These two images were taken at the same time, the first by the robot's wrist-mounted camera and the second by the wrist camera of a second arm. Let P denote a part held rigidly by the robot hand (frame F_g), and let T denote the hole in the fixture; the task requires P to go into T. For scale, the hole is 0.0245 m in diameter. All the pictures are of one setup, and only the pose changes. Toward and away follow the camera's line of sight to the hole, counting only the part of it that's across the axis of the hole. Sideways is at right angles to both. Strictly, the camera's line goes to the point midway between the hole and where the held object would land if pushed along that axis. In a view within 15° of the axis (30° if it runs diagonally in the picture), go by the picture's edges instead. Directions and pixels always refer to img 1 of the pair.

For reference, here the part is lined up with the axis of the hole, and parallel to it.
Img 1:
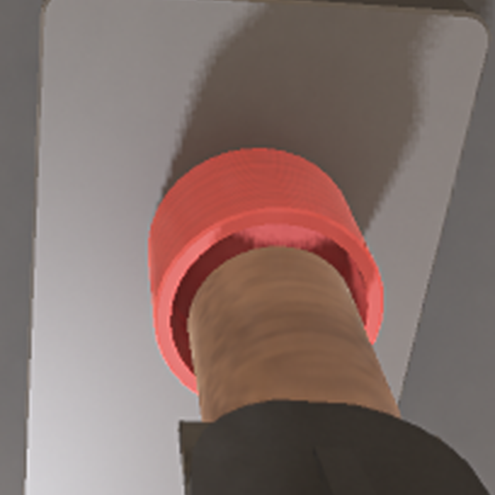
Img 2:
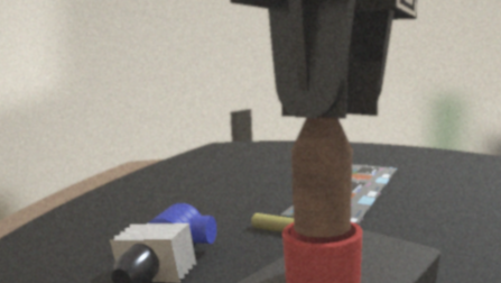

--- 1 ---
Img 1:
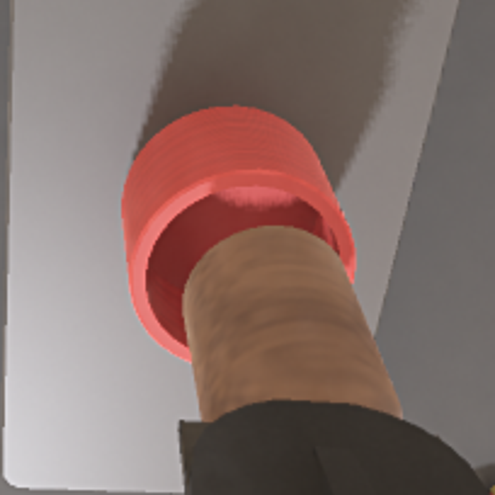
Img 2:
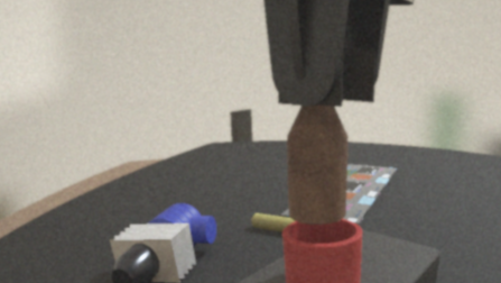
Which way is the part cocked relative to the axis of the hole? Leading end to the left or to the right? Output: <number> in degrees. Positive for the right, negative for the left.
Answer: 0
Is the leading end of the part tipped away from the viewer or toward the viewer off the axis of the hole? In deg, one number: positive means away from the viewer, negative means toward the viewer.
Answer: 0
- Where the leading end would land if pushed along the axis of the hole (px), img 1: [258, 277]

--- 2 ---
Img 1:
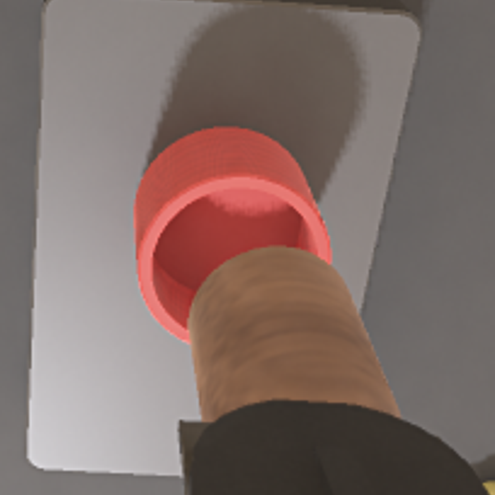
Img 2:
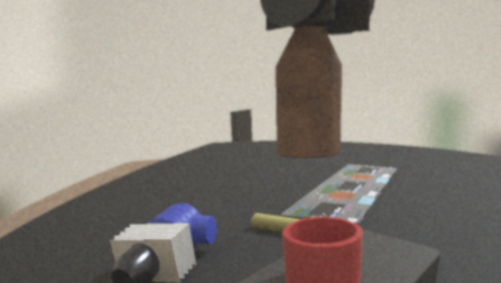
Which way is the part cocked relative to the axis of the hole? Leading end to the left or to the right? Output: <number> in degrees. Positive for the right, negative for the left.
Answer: 0
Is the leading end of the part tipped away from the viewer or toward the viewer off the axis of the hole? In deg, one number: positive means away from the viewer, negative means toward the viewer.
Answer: 0
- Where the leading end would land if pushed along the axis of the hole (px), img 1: [244, 227]

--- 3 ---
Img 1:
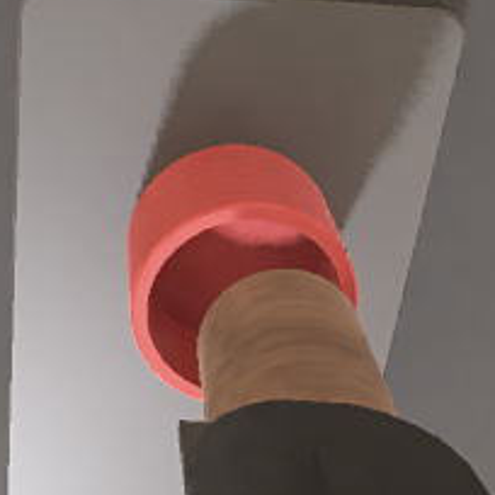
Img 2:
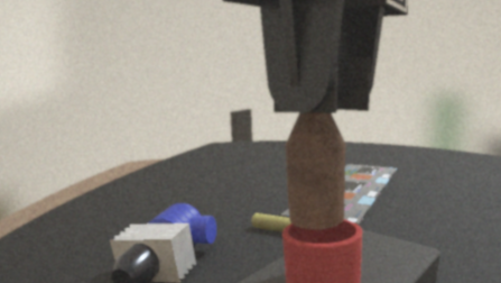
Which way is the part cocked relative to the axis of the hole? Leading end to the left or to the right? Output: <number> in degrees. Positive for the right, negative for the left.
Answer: 1
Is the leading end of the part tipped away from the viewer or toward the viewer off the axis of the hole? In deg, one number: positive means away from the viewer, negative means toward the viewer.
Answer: 4
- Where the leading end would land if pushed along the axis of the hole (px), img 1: [276, 333]

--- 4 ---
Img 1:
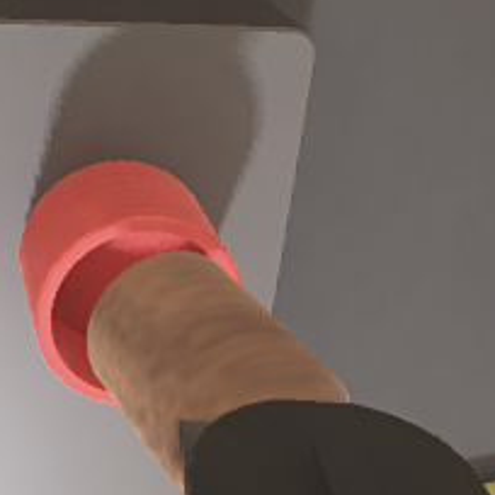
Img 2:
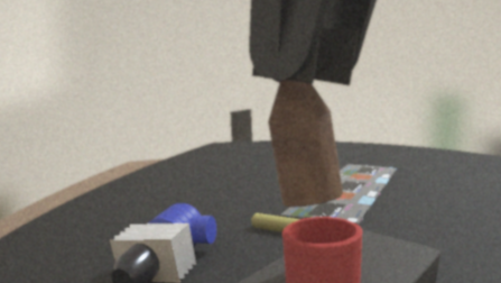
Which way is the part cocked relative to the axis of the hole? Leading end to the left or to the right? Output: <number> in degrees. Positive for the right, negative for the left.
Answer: -10
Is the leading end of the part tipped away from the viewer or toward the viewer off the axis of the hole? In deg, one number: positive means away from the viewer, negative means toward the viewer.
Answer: -4
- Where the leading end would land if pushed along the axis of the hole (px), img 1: [143, 280]
